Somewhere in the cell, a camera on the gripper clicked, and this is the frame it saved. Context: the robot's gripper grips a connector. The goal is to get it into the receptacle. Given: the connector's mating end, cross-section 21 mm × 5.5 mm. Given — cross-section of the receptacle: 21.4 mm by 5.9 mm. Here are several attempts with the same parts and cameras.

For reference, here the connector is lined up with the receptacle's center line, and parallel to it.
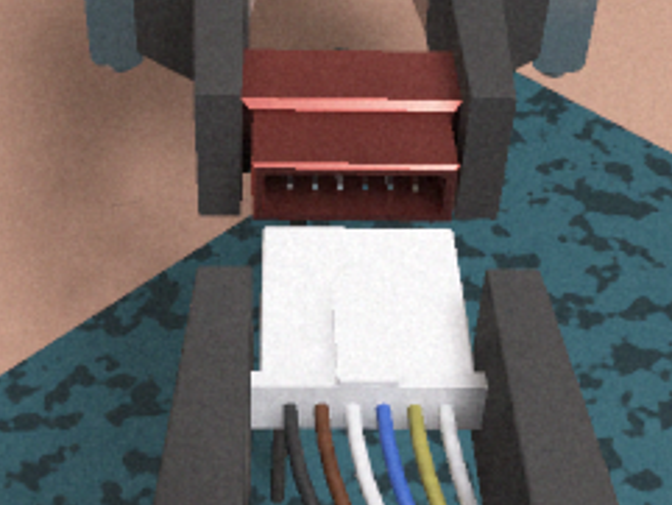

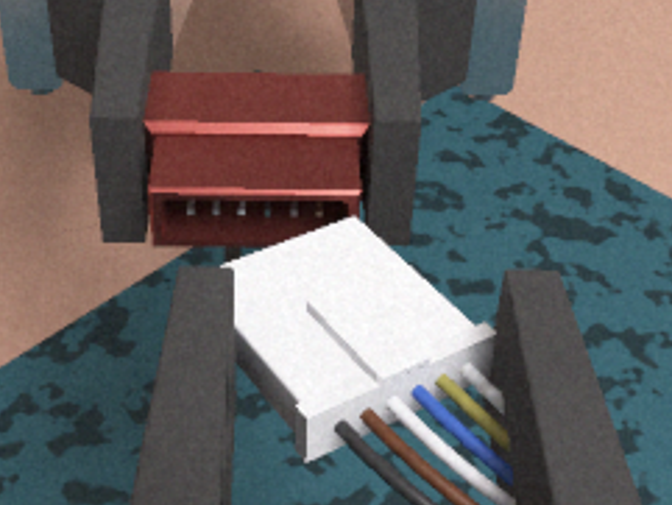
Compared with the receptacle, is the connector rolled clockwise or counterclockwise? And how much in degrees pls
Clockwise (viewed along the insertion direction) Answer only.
0 deg
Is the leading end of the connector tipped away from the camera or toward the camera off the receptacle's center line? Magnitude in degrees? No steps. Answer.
away, 2 deg
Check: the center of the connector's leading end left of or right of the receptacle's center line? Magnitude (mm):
right, 2.5 mm
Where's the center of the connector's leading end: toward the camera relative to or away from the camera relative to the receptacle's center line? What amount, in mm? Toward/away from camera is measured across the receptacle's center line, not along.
away, 0.7 mm
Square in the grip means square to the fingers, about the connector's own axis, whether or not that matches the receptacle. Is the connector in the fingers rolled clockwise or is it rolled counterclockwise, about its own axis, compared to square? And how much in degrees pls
0 deg
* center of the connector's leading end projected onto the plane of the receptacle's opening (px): (276, 226)
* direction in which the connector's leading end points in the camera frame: [-0.52, -0.52, 0.67]

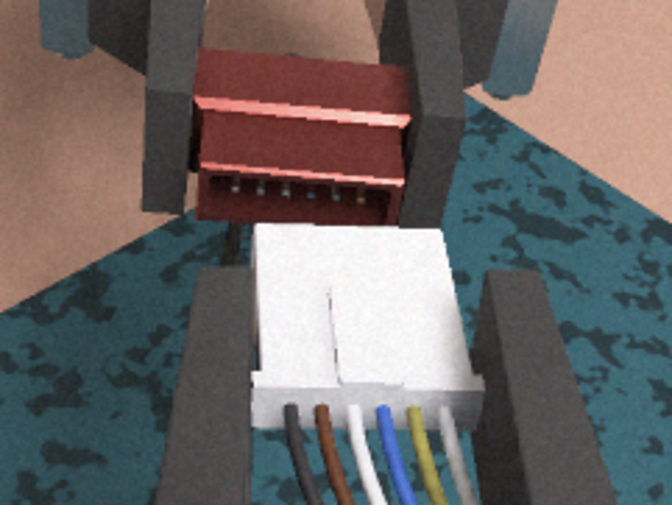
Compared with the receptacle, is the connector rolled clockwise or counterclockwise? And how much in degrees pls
counterclockwise, 1 deg
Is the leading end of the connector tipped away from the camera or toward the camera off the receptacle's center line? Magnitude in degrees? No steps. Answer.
toward, 1 deg
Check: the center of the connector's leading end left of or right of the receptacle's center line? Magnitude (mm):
right, 5.3 mm
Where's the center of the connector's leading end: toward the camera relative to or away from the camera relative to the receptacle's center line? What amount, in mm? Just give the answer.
toward, 0.7 mm
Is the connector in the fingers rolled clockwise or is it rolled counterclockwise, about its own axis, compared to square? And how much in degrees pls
clockwise, 4 deg
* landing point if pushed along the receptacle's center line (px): (343, 196)
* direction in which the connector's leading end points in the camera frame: [-0.05, -0.66, 0.75]

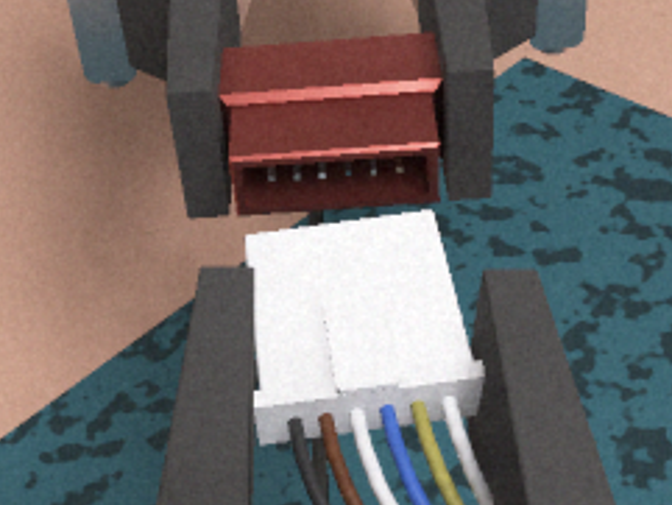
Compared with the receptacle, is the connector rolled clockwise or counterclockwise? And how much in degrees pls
counterclockwise, 1 deg
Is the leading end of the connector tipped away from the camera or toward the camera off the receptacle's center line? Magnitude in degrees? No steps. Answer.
toward, 6 deg
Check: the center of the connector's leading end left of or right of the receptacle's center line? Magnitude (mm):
right, 0.2 mm
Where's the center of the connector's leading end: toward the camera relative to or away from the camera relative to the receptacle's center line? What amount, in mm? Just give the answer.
away, 2.0 mm
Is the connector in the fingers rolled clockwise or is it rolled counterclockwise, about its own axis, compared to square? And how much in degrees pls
counterclockwise, 6 deg
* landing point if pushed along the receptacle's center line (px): (337, 196)
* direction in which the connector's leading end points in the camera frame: [-0.10, -0.69, 0.71]

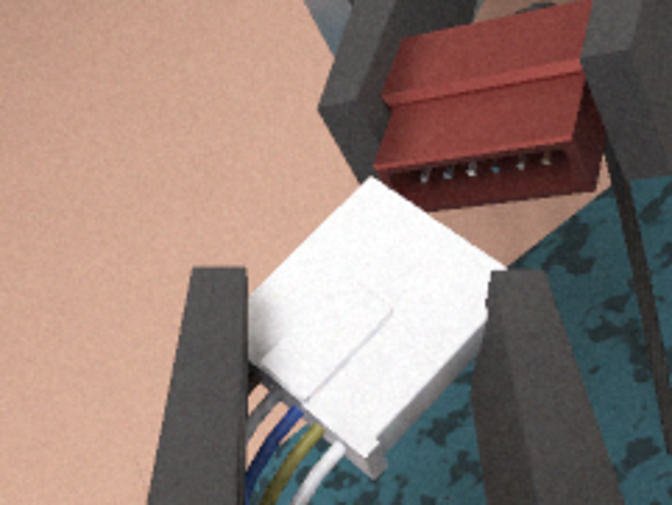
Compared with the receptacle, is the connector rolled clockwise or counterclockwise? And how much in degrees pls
clockwise, 22 deg
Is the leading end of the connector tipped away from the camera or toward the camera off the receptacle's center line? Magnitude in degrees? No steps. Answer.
toward, 18 deg
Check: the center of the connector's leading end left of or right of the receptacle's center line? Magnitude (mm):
left, 1.9 mm
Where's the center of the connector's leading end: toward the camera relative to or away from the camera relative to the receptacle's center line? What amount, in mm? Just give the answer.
toward, 2.7 mm
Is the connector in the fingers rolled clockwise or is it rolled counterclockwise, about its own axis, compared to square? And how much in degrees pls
counterclockwise, 17 deg
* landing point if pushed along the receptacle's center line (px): (469, 160)
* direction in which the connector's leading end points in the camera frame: [0.69, -0.68, 0.26]

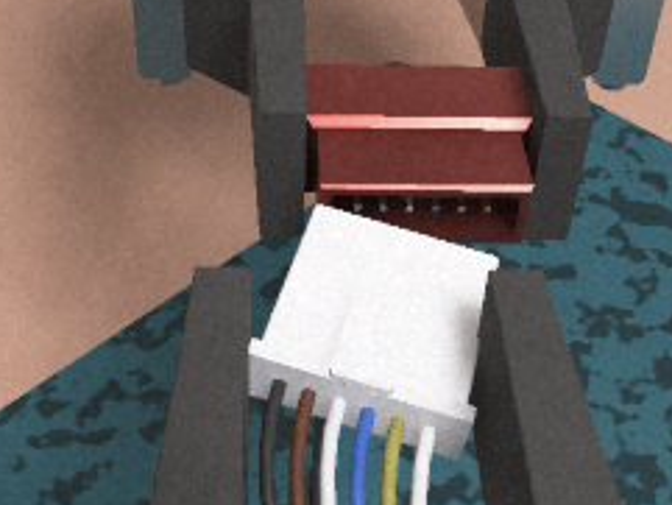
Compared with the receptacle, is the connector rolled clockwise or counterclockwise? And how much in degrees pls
clockwise, 8 deg
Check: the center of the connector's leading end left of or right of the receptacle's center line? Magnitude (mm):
left, 2.8 mm
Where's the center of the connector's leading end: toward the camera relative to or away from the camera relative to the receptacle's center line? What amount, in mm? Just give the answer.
away, 0.3 mm
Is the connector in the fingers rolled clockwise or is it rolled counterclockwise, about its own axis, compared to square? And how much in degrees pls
clockwise, 8 deg
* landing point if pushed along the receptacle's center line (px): (399, 221)
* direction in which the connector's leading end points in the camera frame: [0.26, -0.64, 0.72]

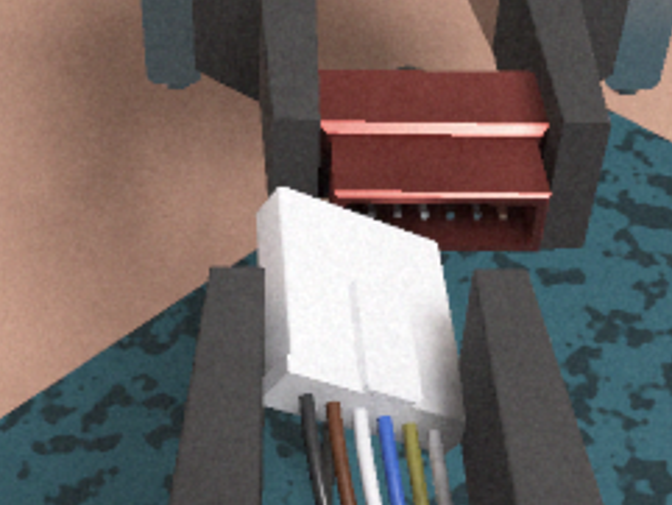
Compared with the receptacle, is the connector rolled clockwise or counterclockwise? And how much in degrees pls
clockwise, 30 deg
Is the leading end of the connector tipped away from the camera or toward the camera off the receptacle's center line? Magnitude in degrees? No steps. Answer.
toward, 10 deg
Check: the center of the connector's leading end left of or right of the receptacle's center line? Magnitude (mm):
left, 10.1 mm
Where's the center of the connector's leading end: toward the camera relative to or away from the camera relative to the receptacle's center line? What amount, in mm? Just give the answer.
toward, 2.4 mm
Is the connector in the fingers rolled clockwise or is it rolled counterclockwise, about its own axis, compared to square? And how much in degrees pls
clockwise, 30 deg
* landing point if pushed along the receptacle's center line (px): (347, 217)
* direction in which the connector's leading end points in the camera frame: [-0.06, -0.76, 0.65]

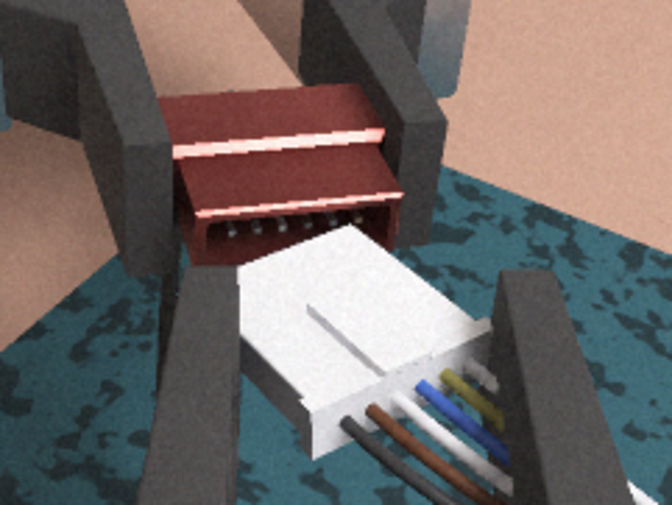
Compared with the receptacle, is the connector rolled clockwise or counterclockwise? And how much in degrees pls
counterclockwise, 3 deg
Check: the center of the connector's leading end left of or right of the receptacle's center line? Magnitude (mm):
left, 4.2 mm
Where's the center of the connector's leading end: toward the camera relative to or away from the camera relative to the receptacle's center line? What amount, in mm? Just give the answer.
away, 0.5 mm
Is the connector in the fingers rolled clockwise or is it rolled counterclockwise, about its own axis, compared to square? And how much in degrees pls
counterclockwise, 2 deg
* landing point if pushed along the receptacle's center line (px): (266, 252)
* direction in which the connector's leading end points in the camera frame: [-0.55, -0.46, 0.70]
